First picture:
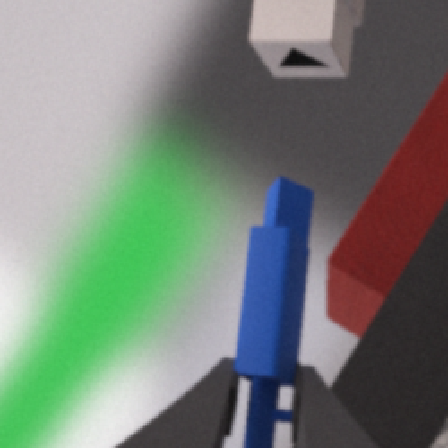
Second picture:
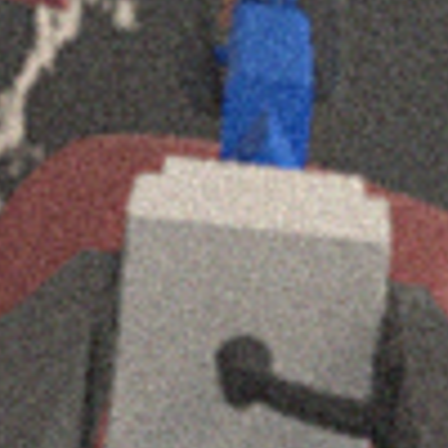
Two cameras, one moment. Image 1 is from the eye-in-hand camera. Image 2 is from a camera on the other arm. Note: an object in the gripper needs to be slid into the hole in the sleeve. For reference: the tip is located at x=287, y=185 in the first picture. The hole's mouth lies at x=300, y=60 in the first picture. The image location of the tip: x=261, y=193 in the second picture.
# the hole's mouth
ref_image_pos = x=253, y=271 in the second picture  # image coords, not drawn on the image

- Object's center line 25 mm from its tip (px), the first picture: x=274, y=303
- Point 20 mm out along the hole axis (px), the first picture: x=290, y=152
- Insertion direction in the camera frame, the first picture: [0.11, -0.98, 0.15]
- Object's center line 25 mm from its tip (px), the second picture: x=264, y=116
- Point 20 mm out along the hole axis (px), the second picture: x=260, y=211
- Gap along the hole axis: 27.1 mm
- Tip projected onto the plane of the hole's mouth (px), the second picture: x=253, y=272
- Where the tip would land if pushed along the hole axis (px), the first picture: x=300, y=60
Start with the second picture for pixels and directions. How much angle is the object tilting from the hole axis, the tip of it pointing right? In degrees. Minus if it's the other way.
1
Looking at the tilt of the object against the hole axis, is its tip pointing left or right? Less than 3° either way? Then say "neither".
neither
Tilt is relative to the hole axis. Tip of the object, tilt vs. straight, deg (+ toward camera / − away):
-5°
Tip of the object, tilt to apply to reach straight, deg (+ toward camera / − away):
5°
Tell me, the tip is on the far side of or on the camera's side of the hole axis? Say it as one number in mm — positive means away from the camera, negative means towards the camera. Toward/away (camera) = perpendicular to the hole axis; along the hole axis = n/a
0.1
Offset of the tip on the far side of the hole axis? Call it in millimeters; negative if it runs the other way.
0.1
